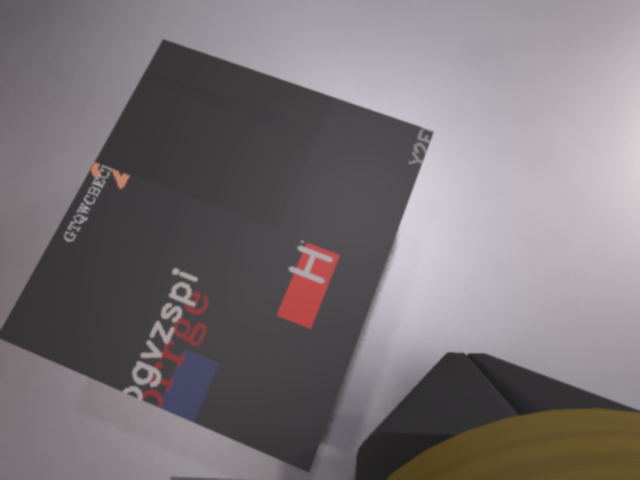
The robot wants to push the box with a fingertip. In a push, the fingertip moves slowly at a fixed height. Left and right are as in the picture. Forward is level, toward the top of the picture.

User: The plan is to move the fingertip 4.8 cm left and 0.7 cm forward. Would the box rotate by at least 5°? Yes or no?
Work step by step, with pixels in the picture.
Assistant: The push goes from [463, 371] to [277, 343].
In the picture, it goes mostly left.
The center of mass is at [244, 254]. Projected to the push's height, it's at [247, 259].
The push's line passes below the center of mass.
Pushing left, below the center of mass, turns it clockwise.
Answer: Yes

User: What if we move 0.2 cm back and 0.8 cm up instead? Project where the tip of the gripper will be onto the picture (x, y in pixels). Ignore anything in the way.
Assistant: [472, 378]

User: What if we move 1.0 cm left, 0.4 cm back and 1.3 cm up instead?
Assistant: [437, 391]
